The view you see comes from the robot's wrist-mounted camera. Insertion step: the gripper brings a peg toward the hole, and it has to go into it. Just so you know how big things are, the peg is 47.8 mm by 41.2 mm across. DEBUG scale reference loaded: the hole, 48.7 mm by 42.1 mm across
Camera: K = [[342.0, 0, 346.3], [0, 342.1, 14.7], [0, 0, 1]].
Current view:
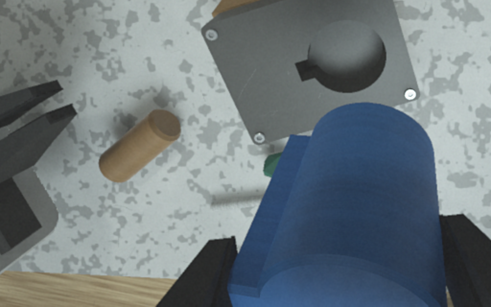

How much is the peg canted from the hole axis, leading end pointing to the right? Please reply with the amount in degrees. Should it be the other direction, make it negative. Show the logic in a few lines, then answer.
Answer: Leading end at [371, 150]
30 mm back along its center line: [359, 238]
If it were straight, that would be at [380, 229]
The difference has a component of 21.9 px to the left
At about 3.95 px/mm, that's 21.9 / 3.95 = 5.5 mm
Its back end leans asin(5.5 / 30) = 11° that way, so its leading end points to the right
Final answer: 11
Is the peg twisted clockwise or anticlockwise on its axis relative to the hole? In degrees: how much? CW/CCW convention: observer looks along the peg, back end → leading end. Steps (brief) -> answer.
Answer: Across its leading end, its midline runs from [305, 144] to [440, 156]
Matched to the hole, that would run from [309, 157] to [439, 141]
So it's rolled about 15° clockwise
Final answer: 15 deg clockwise
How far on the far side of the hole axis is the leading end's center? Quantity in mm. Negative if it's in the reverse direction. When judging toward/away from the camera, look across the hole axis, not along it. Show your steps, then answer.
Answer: Leading end at [371, 150], hole at [347, 57]
Gap along the axis ≈ 71.1 mm
Pushed straight in, it lands at [360, 61]
Its miss has a component of 4.8 px further from the camera
Scale that way ≈ 1.73 px/mm
Offset = 4.8 / 1.73 = 2.8 mm
Final answer: 2.8
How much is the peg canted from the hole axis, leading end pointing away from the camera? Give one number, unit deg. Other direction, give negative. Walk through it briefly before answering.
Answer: If it were straight, the peg would be seen about 38° from end-on
It's seen about 45° from end-on
Its back end leans 45 - 38 = 7° further from the camera, so its leading end points nearer to the camera
Final answer: -7
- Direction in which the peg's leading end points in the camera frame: [0.16, -0.40, 0.90]
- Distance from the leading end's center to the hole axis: 7.5 mm
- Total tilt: 12 deg
